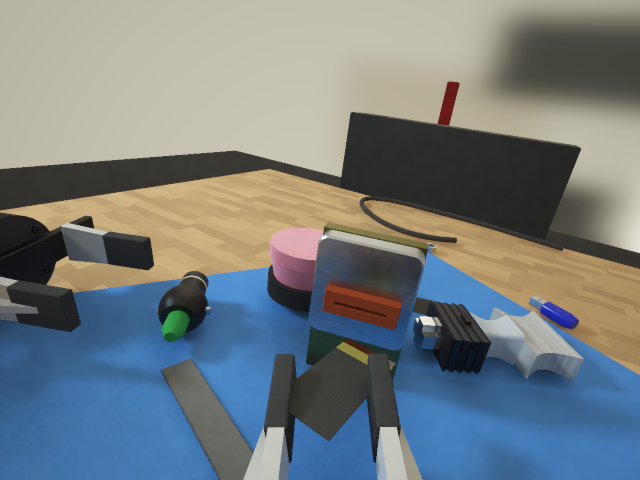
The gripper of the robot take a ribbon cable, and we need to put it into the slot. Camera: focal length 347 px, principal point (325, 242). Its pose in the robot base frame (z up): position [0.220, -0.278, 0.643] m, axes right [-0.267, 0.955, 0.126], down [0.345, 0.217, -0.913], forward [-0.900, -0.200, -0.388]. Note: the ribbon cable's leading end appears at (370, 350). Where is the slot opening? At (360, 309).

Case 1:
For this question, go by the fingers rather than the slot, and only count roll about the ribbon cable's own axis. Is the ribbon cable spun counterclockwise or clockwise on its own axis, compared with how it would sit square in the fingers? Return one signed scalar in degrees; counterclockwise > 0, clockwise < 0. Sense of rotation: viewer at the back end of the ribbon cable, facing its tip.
-12
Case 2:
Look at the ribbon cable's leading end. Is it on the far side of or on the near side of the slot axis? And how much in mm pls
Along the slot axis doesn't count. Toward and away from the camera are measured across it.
Far side, 8.4 mm
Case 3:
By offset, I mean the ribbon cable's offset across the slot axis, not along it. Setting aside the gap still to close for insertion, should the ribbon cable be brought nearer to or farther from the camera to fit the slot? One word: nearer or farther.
nearer
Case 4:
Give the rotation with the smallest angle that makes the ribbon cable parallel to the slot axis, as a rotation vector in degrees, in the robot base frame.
[0, 5, 20]
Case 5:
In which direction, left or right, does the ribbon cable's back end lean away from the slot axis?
Left
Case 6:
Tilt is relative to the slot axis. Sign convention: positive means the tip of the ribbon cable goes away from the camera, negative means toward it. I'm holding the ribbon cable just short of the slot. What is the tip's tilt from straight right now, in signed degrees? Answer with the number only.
4
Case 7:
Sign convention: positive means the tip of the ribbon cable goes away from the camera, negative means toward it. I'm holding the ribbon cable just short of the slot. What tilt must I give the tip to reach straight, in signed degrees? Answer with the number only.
-4
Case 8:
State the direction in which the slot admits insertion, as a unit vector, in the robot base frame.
[-1.00, 0.00, 0.00]
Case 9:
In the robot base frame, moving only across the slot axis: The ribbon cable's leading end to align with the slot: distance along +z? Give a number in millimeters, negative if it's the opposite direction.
9.0
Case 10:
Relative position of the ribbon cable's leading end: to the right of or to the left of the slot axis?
Right
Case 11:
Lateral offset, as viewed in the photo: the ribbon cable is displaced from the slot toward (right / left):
Right
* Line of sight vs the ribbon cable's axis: 38°
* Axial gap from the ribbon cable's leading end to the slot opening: 15.8 mm
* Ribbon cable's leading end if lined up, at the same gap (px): (353, 328)
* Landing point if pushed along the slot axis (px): (375, 330)
